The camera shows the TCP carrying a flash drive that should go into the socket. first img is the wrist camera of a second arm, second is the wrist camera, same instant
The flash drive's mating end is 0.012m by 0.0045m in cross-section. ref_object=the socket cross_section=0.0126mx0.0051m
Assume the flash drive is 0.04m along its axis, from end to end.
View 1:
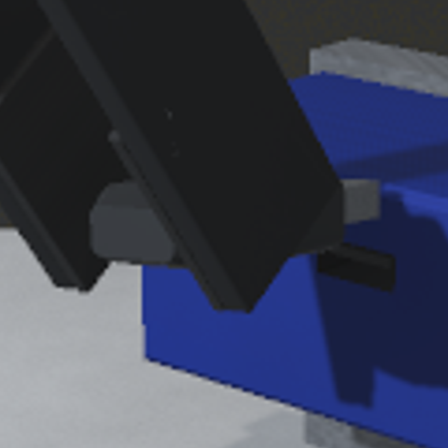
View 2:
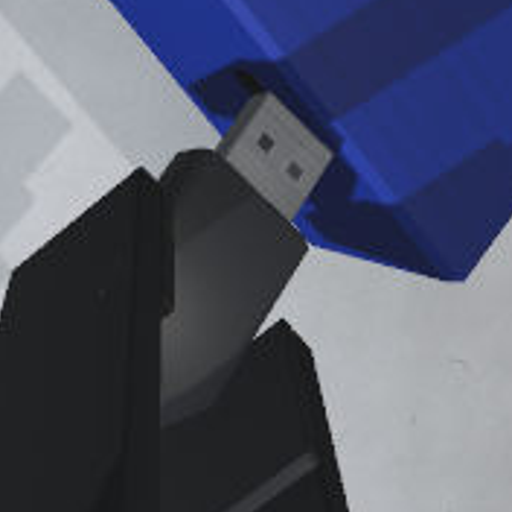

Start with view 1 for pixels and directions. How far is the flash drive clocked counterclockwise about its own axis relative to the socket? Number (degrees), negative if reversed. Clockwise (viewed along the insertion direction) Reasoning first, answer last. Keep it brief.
Across its tip, its midline runs from [340, 178] to [340, 214]
Matched to the socket, that would run from [342, 178] to [338, 214]
So it's rolled about 7° counterclockwise
Final answer: 7
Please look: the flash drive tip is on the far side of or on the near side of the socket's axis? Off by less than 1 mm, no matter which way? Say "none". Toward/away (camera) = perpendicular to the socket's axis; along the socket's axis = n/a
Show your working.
View 1: tip at [340, 196], socket at [355, 264]
View 2: tip at [293, 124], socket at [267, 104]
Let g be the gap along the axis, d the offset away from view 1's camera, and s the offset downward in view 1
s ≈ -8.6 mm
In view 1 it looks -1.2 mm out along the axis: 0.66 g + 0.75 d + 0.02 s = -1.2
In view 2 it looks -0.2 mm out along the axis: 0.93 g + 0.01 d + 0.36 s = -0.2
Solving: g = 3.2 mm, d = -4.2 mm
Final answer: Near side
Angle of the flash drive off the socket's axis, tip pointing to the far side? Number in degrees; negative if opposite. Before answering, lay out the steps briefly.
If it were straight, the flash drive would be seen about 41° from end-on
It's seen about 36° from end-on
Its tail end leans 41 - 36 = 5° to the near side, so its tip points to the far side
Final answer: 5
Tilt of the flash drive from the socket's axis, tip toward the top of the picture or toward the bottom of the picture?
Down
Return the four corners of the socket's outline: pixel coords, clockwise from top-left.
[317, 234], [395, 255], [394, 294], [317, 272]
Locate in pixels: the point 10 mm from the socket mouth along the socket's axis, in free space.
[306, 283]
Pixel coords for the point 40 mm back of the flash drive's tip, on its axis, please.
[133, 233]
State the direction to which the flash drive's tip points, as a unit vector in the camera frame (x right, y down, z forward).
[0.59, -0.25, 0.77]
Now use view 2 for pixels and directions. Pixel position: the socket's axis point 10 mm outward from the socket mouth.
[221, 157]
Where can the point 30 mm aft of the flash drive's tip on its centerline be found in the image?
[163, 318]
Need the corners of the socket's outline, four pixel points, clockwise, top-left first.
[230, 70], [250, 71], [305, 139], [283, 136]
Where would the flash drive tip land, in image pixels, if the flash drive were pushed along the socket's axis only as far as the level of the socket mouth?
[308, 107]
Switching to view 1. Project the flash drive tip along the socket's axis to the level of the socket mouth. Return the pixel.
[356, 190]
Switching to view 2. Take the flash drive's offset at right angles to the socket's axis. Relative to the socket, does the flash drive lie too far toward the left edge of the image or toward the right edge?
It lies too far toward the right edge.
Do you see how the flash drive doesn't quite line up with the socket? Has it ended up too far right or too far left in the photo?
It's ended up too far right.
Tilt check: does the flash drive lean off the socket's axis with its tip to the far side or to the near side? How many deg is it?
Far side, 5°
